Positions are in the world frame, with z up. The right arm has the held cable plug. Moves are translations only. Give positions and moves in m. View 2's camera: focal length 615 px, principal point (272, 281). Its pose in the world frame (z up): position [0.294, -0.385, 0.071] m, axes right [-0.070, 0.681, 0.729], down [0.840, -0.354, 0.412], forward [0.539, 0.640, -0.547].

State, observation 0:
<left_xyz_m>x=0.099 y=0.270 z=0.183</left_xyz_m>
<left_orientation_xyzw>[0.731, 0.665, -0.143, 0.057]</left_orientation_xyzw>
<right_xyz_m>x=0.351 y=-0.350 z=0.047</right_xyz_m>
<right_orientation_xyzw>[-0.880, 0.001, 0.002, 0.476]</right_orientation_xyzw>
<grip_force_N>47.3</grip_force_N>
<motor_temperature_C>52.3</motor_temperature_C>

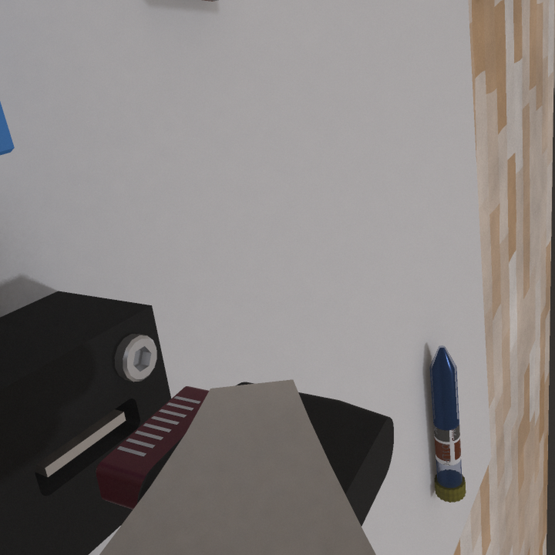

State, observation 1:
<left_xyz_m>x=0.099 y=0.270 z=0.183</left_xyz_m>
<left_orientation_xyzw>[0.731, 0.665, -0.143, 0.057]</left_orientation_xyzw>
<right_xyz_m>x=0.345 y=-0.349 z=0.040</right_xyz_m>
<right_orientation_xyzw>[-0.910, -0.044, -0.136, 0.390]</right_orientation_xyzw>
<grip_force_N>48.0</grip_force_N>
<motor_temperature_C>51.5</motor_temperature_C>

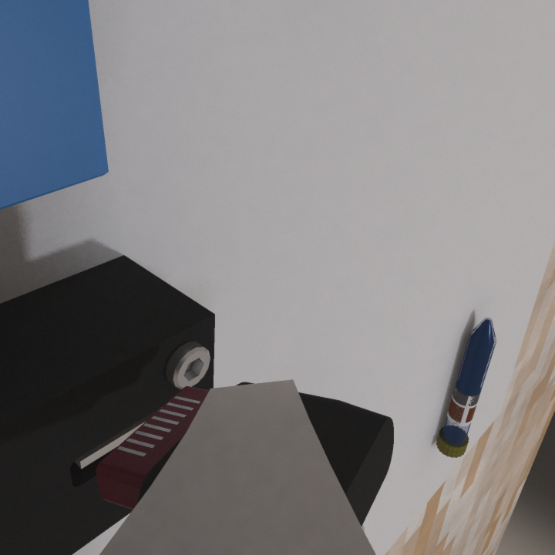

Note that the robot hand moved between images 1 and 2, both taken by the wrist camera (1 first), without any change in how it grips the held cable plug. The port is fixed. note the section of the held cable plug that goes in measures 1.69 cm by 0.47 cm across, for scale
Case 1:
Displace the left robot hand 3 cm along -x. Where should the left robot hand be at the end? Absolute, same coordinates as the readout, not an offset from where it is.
x=0.069 y=0.270 z=0.183

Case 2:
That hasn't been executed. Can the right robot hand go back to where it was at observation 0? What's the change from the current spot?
x=0.006 y=-0.001 z=0.007
